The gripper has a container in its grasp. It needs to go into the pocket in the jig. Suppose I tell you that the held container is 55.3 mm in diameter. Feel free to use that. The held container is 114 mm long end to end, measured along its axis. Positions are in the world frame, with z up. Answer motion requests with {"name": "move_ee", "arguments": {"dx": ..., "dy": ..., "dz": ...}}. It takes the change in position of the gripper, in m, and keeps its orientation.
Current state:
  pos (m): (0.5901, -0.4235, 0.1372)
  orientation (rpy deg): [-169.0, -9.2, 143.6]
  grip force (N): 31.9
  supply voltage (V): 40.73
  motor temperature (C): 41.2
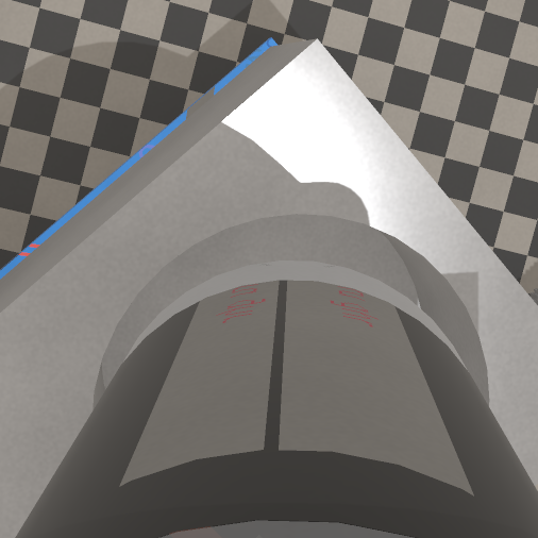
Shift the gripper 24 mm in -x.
{"name": "move_ee", "arguments": {"dx": -0.0240, "dy": 0.0000, "dz": 0.0000}}
